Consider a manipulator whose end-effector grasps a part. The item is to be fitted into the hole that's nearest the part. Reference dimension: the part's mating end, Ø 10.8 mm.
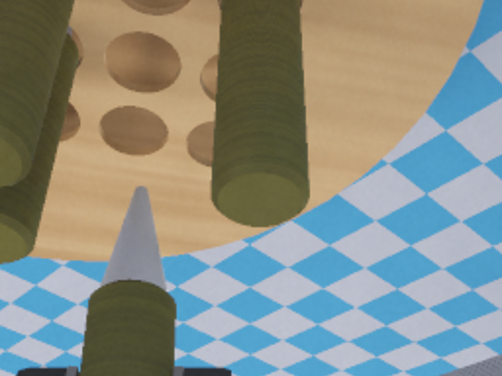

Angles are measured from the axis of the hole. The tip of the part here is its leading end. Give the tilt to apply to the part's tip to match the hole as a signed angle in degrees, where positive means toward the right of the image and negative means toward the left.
+2°
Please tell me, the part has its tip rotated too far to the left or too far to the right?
Too far to the left.
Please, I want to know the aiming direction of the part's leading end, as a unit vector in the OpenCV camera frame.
[0.00, -0.81, 0.59]
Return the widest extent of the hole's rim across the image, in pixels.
78 px
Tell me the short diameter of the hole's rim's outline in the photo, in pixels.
60 px
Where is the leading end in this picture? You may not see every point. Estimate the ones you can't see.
(141, 190)
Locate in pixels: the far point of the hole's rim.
(138, 92)
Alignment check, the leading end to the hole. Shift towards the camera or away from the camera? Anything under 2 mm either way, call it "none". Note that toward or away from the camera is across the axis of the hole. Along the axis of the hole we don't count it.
Towards
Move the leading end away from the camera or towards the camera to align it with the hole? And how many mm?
Towards, 4.0 mm
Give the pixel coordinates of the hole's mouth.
(142, 63)
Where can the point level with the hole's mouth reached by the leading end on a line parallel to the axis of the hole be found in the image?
(155, 82)
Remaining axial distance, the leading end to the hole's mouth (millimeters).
27.0 mm
